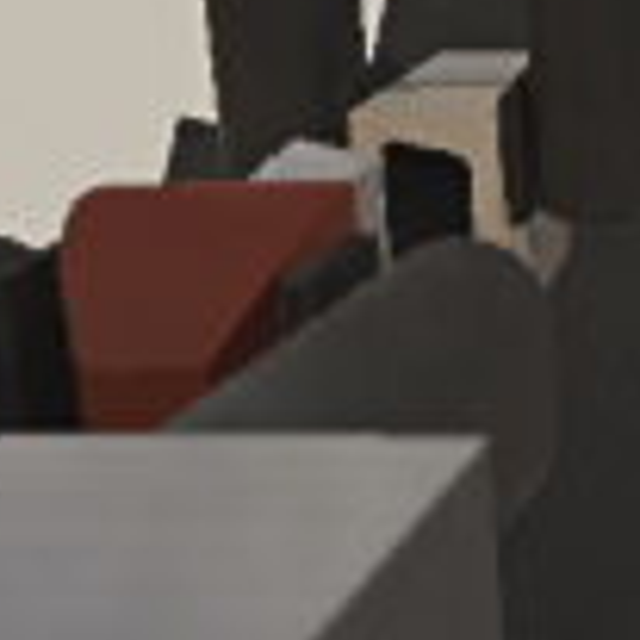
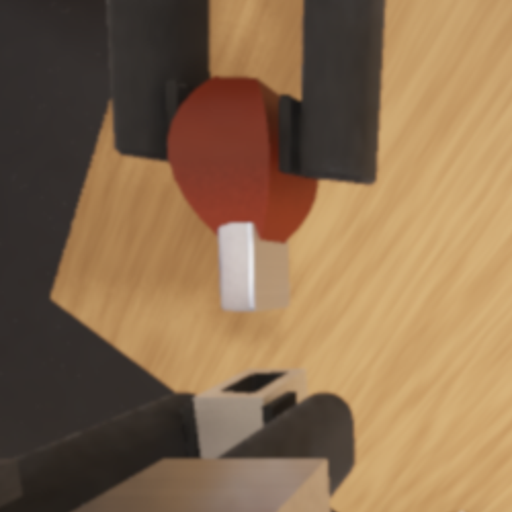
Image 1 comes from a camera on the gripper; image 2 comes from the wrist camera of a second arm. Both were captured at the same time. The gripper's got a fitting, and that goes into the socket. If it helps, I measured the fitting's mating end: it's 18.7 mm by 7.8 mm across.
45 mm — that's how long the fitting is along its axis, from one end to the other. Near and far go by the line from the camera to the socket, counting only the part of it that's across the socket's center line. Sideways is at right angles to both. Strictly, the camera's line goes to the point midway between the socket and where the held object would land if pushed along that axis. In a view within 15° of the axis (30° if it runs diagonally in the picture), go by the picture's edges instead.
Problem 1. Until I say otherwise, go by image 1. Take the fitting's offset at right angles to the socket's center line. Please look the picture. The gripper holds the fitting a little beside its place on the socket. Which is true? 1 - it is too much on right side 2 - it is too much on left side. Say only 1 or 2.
2

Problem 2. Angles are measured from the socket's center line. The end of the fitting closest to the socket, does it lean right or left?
It leans right.

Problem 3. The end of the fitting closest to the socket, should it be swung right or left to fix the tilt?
It should be swung left.

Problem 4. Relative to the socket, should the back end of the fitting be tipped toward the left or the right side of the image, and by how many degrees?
Toward the right side, 2 degrees

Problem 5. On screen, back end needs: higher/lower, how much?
Higher, 5°

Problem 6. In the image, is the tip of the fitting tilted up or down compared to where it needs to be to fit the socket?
up

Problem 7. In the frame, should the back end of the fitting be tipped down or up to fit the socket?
up

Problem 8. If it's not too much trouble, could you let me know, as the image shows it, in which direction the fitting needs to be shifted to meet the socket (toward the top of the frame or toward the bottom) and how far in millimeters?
Toward the bottom of the frame, 4.0 mm

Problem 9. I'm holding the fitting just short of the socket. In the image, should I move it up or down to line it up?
down

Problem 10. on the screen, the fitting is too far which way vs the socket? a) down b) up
b
